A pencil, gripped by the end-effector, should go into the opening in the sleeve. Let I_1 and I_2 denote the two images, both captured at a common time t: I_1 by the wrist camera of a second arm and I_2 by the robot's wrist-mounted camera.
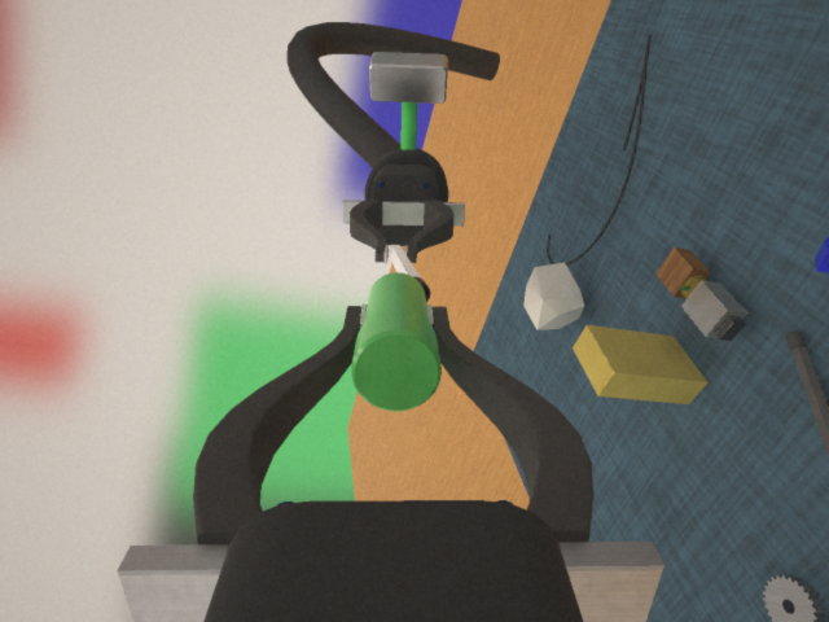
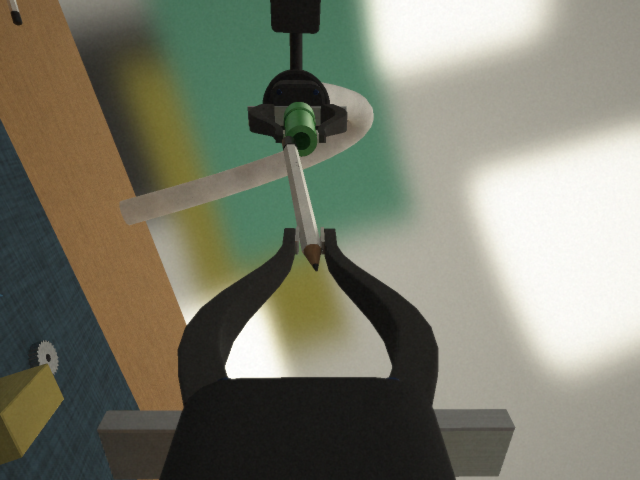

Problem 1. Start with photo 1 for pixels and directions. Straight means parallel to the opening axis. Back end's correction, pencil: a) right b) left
a
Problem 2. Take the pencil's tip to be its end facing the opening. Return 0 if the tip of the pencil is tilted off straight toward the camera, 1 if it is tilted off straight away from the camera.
0
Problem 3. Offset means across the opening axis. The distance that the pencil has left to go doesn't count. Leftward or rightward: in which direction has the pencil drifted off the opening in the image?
Rightward
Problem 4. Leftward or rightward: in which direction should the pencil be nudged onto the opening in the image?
Leftward
